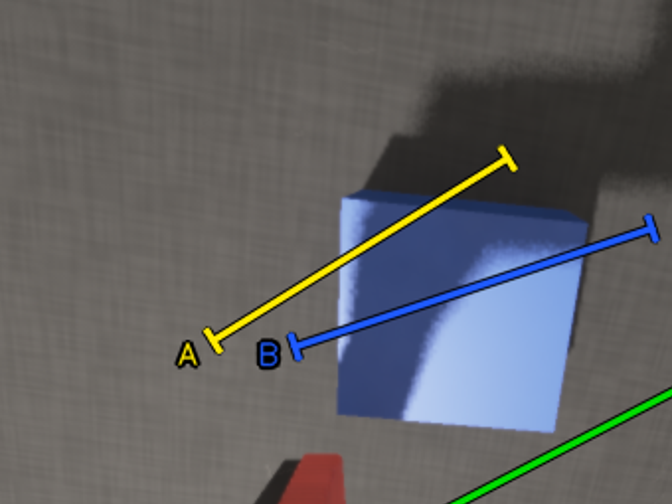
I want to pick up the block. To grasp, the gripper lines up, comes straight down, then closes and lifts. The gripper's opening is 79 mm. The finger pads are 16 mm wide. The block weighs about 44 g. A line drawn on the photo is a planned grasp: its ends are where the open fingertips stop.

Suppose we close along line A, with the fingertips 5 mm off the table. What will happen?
It slips out as the fingers close.
